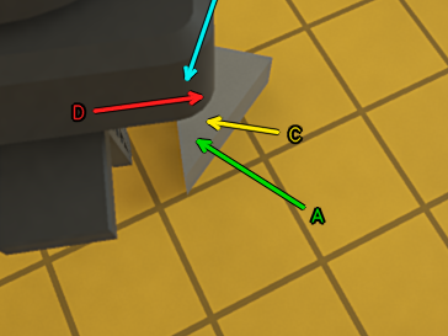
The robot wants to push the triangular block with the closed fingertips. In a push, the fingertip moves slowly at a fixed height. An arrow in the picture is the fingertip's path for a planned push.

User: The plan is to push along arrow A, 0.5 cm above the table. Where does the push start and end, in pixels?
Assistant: From [303, 207] to [198, 141]

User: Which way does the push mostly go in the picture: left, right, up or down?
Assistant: left

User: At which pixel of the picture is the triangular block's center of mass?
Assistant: [208, 99]

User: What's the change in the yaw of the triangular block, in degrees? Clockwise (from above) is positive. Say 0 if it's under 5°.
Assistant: 26
